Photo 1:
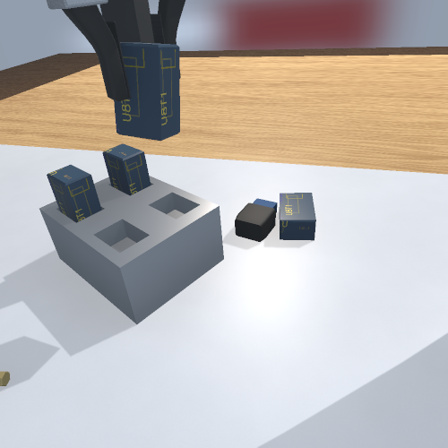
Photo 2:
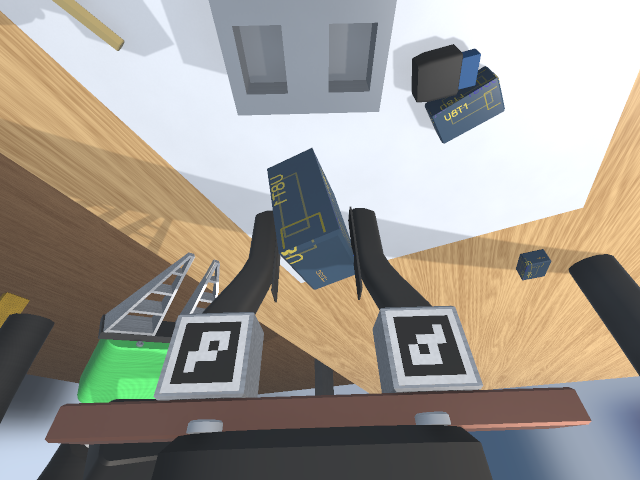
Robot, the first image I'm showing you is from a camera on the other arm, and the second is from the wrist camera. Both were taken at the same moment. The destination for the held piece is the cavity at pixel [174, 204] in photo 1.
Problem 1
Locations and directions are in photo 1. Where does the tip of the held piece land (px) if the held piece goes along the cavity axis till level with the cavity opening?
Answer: (167, 233)

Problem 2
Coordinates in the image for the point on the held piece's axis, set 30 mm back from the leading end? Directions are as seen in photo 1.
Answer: (145, 65)

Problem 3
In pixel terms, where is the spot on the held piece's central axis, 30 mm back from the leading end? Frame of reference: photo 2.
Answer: (319, 243)

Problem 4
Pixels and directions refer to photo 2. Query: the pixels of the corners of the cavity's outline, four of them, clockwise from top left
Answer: (329, 23), (378, 22), (369, 91), (328, 92)

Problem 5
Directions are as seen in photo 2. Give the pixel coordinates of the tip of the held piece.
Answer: (302, 181)

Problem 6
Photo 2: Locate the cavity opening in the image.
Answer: (351, 60)

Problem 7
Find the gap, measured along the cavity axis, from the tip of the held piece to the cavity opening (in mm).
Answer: 57 mm

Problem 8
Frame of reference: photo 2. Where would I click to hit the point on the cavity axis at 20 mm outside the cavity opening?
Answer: (356, 79)

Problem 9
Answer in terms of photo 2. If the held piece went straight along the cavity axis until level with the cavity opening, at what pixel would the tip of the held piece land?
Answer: (304, 107)

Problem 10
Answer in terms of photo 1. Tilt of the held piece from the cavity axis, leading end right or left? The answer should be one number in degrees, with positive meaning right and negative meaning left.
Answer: -8

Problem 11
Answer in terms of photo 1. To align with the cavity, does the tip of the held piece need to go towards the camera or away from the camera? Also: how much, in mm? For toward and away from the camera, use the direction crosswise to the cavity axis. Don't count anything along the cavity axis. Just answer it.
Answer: away, 29 mm

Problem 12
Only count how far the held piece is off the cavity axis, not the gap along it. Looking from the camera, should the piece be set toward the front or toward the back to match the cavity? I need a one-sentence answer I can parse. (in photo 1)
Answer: It should be set toward the back.

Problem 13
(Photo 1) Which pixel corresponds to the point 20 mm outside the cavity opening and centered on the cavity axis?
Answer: (169, 176)

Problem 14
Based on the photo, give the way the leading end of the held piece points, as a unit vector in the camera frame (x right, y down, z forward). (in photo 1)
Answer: [-0.03, 0.89, 0.45]

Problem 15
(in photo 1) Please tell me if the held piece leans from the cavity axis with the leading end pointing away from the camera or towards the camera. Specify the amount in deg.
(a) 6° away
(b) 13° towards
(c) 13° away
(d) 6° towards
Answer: d

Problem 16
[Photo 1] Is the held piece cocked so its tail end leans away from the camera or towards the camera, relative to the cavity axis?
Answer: away

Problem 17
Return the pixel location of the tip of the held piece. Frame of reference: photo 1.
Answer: (148, 134)

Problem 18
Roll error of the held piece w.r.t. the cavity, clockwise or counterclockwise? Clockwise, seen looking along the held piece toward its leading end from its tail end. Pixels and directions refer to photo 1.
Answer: counterclockwise

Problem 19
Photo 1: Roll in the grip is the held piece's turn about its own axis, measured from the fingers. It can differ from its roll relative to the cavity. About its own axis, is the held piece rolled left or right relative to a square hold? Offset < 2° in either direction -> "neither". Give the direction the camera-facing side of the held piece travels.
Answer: right

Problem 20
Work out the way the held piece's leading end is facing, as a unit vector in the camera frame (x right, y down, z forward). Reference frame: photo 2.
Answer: [-0.20, -0.76, 0.61]

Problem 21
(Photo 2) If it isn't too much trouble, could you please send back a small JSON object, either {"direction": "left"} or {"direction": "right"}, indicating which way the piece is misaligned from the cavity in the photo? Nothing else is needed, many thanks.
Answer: {"direction": "left"}

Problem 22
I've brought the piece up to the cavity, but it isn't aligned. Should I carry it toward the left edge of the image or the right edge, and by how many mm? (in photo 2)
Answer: The right edge, 24 mm
